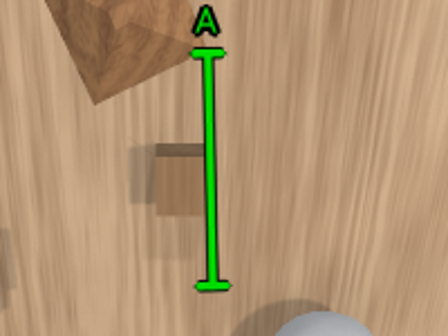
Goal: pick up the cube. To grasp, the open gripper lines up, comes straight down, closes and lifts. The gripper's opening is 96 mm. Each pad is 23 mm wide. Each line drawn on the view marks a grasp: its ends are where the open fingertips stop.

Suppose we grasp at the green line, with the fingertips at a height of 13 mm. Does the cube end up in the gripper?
Yes
